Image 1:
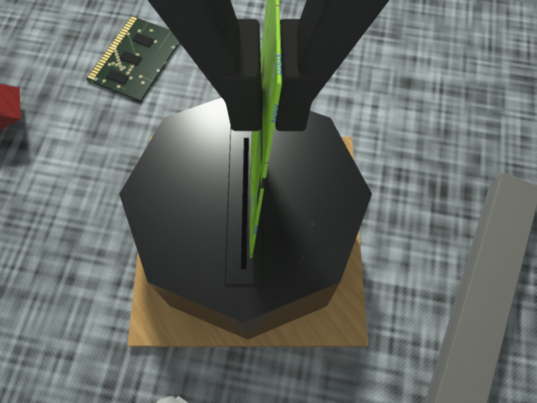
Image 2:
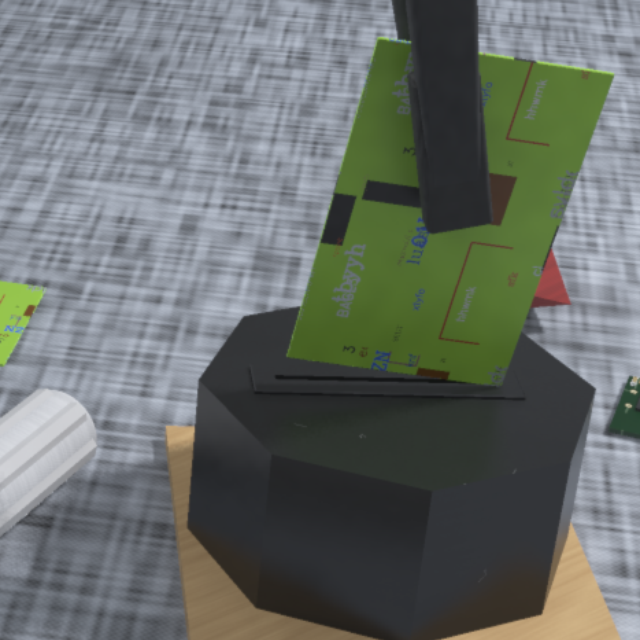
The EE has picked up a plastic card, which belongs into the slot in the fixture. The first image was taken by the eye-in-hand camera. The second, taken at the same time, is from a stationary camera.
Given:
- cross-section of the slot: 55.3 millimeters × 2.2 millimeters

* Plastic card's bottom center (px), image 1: x=251, y=193
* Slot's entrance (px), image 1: x=245, y=199
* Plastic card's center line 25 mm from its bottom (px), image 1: x=256, y=154
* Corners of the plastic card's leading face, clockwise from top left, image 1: x=251, y=139, x=253, y=139, x=252, y=254, x=249, y=254
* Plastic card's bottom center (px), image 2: x=394, y=371
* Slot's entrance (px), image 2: x=386, y=379
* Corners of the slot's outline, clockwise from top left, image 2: x=275, y=375, x=495, y=380, x=497, y=384, x=276, y=379
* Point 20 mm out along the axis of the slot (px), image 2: x=395, y=307
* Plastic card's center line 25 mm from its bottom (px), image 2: x=421, y=286
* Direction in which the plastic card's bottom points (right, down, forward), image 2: [-0.16, 0.80, 0.58]
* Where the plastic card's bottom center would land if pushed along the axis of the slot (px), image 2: x=392, y=385
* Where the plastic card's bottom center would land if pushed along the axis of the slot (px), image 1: x=251, y=197
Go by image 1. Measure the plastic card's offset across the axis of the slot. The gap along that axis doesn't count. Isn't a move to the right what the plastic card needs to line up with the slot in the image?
No
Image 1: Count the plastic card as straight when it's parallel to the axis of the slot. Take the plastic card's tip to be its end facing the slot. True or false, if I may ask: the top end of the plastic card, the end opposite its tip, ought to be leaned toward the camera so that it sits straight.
True
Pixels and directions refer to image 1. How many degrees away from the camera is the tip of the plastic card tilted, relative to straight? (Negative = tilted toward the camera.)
-7°
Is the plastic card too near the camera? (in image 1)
No
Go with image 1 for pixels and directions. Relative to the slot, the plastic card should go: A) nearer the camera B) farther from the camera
A
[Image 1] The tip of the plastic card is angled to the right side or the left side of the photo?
It is angled to the left side.
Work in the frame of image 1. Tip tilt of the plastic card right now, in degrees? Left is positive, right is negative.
+6°
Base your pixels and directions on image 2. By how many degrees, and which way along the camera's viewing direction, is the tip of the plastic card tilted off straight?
4° away from the camera
